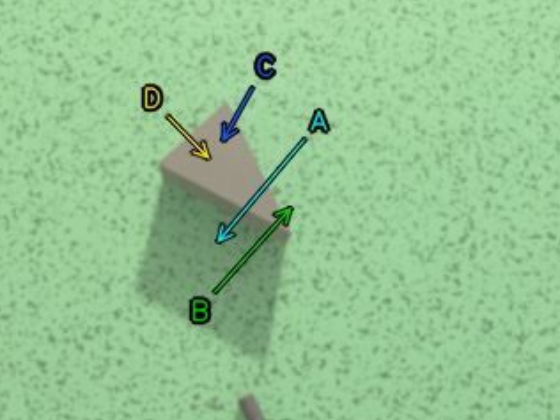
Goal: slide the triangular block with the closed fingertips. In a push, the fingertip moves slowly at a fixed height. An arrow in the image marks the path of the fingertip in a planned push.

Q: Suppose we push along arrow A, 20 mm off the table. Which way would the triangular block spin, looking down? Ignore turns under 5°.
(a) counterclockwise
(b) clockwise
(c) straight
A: b
